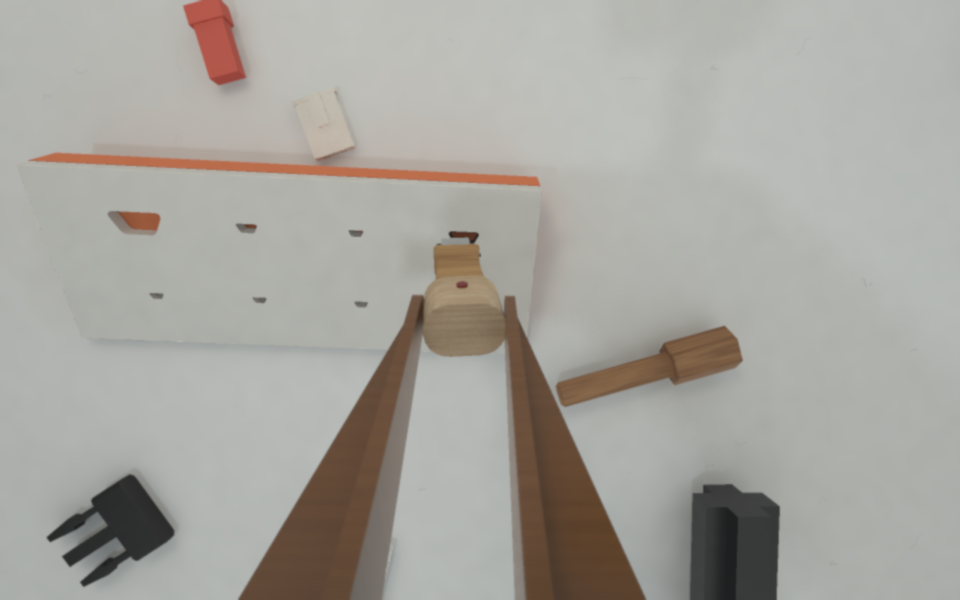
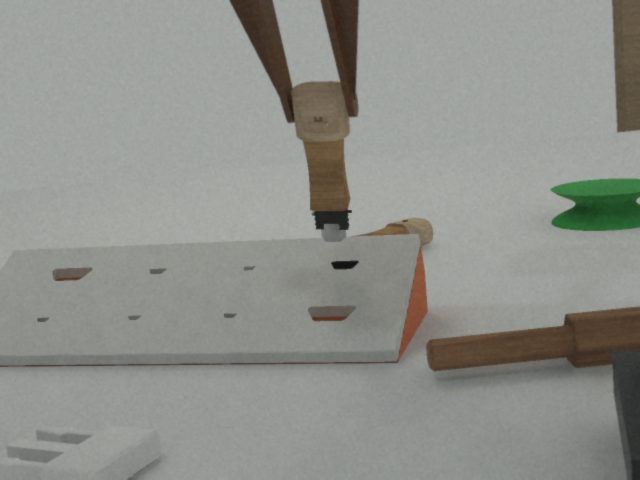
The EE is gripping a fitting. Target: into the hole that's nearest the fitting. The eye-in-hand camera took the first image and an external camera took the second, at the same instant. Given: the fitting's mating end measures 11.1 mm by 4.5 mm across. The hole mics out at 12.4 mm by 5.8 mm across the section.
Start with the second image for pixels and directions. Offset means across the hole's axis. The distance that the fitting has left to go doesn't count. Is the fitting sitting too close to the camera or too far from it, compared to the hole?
Too far

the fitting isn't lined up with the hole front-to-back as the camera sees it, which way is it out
back, away from the camera

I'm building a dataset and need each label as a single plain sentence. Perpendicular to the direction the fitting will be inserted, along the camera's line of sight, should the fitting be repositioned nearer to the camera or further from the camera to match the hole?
It should be repositioned nearer to the camera.

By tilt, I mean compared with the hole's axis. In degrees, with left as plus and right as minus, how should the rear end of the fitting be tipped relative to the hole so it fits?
+6°

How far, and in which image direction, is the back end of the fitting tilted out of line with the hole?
6° to the right

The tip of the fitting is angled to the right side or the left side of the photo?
It is angled to the left side.

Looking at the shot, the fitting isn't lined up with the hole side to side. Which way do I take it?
Right
